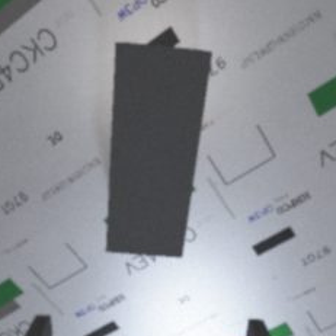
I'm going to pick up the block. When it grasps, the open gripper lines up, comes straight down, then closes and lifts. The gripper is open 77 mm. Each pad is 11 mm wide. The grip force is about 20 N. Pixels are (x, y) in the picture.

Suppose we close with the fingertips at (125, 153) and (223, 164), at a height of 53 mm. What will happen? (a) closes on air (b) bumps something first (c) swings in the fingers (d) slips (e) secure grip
b
